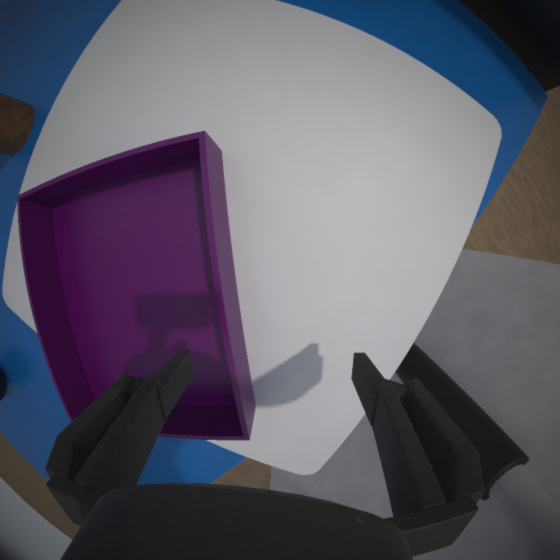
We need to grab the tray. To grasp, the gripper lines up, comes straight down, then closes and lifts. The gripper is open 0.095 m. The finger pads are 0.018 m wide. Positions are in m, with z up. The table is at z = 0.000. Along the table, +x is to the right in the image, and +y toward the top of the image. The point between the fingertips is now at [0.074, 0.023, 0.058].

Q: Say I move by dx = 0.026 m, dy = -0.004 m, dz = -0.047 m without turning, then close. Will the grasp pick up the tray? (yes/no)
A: no

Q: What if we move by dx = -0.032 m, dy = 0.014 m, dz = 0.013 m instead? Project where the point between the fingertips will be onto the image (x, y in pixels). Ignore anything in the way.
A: [209, 353]

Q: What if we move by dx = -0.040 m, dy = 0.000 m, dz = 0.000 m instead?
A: [203, 364]
